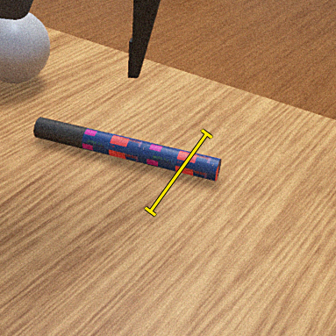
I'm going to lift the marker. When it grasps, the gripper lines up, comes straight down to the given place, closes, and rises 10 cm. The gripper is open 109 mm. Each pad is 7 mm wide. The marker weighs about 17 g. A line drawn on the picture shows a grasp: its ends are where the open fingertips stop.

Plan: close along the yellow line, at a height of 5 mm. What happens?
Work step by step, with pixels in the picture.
Open fingertips: (150, 211) and (206, 133)
Way in: clear.
The fingers overlap it by 11 mm from their tips.
Width at the pads: 15 mm
Once gripped, the pads press on it head-on.
Weight: about 17 g
Center of mass: (123, 147), 46 mm horizontally from the middle of where it's gripped
The pads can hold that.
Answer: It's held firmly, and lifts cleanly.
